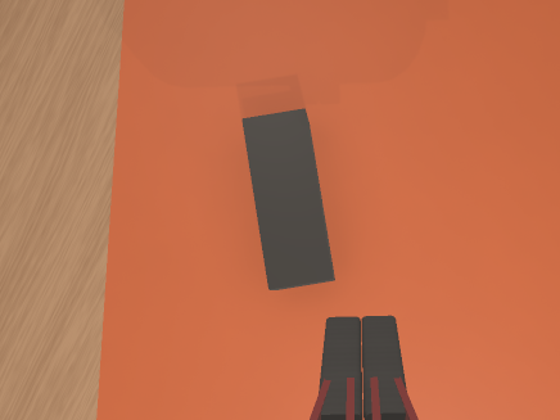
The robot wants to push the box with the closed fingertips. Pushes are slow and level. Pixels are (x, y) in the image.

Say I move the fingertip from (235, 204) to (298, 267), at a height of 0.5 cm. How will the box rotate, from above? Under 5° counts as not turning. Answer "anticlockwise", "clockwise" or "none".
anticlockwise
